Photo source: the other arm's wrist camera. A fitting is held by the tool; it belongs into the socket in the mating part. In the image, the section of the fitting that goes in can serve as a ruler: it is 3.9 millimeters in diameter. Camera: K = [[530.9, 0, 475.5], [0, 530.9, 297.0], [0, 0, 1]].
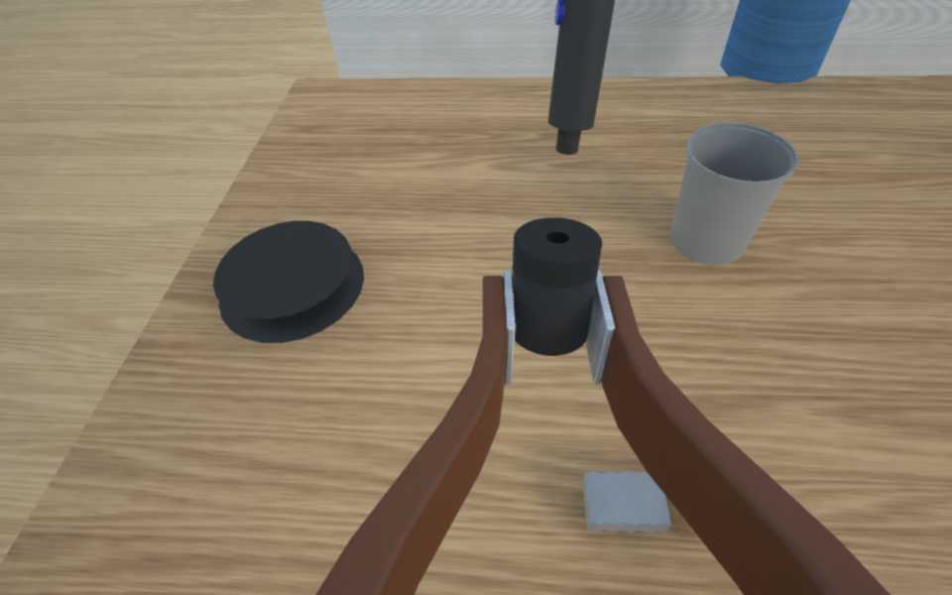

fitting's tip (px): [566, 150]
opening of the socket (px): [557, 237]
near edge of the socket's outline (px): [557, 243]
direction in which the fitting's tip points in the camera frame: [-0.04, 0.80, 0.60]
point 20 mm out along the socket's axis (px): [567, 137]
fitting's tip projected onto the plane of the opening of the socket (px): [558, 238]

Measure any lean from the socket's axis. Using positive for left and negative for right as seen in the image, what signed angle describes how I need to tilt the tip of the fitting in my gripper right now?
-2°

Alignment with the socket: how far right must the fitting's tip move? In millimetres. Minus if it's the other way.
-0.1
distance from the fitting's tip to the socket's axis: 0.2 mm
